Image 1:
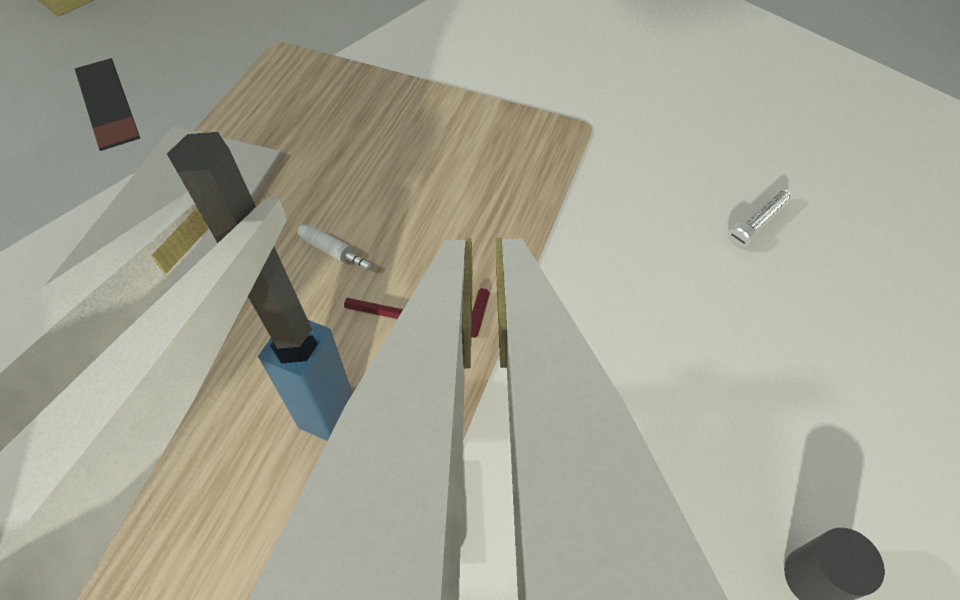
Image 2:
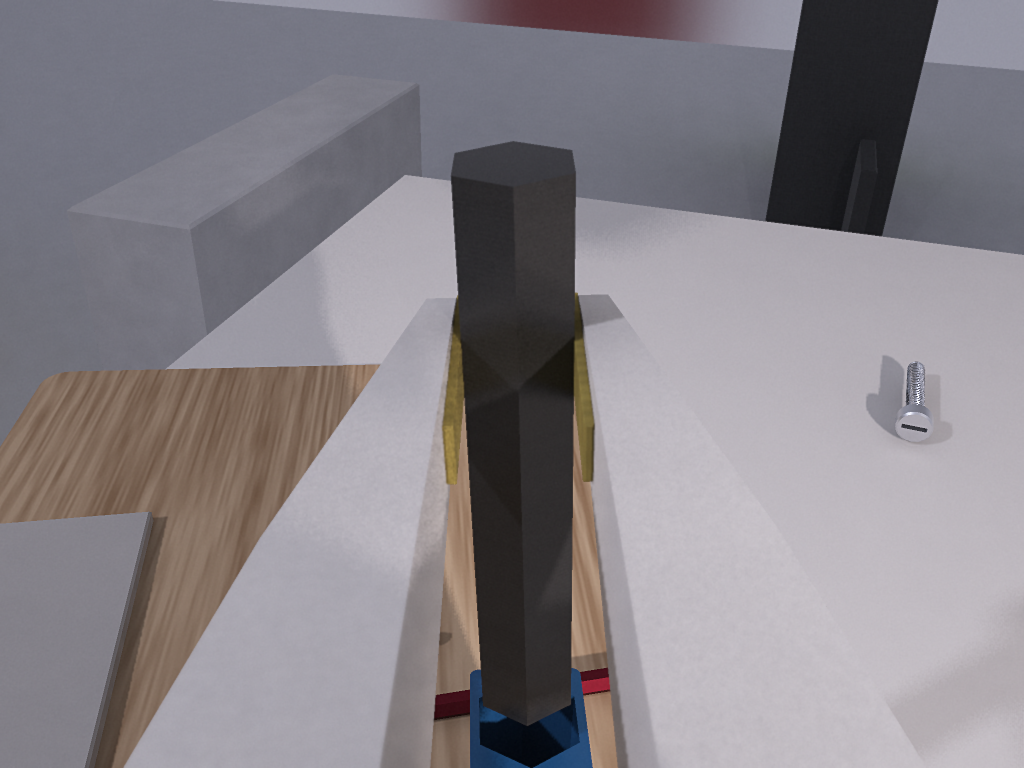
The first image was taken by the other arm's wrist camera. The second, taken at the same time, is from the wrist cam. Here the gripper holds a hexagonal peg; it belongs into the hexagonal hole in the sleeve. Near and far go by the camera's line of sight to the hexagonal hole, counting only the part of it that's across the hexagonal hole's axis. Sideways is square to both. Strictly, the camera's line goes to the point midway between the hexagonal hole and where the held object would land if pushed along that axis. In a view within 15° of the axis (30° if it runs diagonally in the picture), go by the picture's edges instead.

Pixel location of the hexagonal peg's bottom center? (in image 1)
(290,331)
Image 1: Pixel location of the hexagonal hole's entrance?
(295,343)
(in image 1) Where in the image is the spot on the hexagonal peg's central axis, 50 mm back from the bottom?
(238,230)
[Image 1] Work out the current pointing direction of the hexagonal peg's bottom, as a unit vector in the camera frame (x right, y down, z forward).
[0.03, 0.57, 0.82]
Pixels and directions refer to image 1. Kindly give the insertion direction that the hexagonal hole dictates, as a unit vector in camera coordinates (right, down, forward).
[-0.01, 0.55, 0.84]
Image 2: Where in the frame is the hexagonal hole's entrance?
(528,719)
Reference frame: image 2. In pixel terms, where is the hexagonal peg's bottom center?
(526,685)
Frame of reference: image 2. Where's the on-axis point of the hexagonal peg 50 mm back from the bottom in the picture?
(519,392)
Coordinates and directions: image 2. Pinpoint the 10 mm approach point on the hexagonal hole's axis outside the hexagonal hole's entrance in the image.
(530,672)
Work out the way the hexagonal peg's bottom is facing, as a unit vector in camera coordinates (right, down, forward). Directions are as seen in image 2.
[0.03, 0.85, 0.52]
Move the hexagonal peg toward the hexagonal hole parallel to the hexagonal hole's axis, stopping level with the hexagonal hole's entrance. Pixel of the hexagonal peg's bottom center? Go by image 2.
(525,716)
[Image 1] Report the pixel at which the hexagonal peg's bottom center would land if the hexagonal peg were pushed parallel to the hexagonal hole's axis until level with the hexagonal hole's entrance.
(294,341)
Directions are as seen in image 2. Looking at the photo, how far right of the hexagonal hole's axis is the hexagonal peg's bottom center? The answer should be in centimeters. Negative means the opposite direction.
-0.05
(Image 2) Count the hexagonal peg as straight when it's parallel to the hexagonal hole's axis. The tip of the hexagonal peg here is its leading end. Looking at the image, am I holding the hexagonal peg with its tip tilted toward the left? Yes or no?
No
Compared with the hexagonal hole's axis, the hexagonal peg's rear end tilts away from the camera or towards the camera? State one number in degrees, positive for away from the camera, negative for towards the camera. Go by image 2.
-0.2
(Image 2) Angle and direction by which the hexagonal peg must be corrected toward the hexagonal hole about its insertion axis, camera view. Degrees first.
2.5° counterclockwise
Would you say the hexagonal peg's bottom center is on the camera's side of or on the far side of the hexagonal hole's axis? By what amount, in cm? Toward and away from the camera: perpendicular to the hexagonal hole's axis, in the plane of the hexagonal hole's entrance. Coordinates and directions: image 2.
far side, 0.06 cm
